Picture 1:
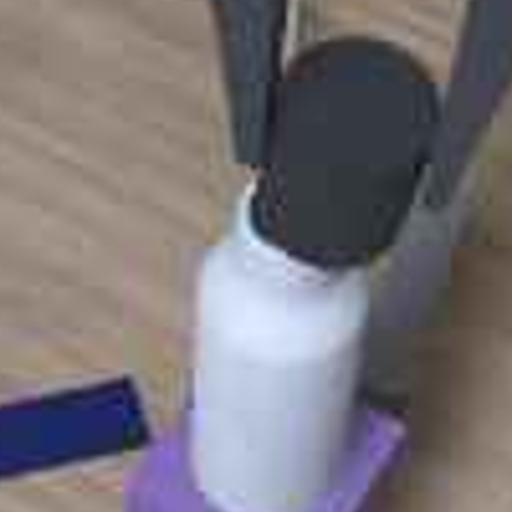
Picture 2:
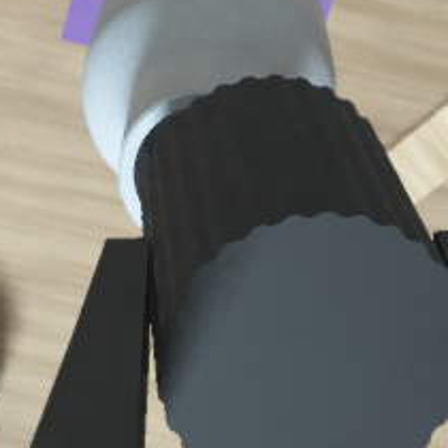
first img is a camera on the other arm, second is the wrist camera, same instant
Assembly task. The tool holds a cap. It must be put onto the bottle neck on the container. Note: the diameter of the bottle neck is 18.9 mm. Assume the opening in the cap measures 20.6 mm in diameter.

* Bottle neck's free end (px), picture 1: (291, 212)
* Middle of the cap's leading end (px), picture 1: (329, 205)
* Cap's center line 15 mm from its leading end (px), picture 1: (345, 156)
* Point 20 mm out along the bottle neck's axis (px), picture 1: (299, 141)
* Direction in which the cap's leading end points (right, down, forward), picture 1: [-0.12, 0.45, 0.89]
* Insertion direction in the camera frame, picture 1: [-0.02, 0.49, 0.87]
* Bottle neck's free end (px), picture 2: (205, 173)
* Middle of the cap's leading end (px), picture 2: (266, 193)
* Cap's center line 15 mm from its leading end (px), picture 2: (287, 267)
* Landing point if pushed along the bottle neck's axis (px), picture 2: (264, 174)
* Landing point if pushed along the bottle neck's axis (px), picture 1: (327, 221)

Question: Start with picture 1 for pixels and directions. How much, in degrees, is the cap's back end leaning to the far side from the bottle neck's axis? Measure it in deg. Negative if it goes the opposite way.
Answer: -2.0

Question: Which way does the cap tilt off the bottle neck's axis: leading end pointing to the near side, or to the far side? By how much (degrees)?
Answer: 2.0° to the far side

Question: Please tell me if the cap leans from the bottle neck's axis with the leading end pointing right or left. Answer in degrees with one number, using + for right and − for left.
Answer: -6.0

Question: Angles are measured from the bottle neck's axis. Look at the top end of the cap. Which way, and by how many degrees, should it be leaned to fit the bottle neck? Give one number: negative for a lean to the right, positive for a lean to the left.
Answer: +6.0°

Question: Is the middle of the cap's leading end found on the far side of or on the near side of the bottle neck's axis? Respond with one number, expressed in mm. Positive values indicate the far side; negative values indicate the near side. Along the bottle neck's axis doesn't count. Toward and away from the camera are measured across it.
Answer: -1.0

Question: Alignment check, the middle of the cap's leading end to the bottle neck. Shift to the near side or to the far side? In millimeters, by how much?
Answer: 1.0 mm to the far side

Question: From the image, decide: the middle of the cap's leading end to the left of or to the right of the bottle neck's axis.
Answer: Right
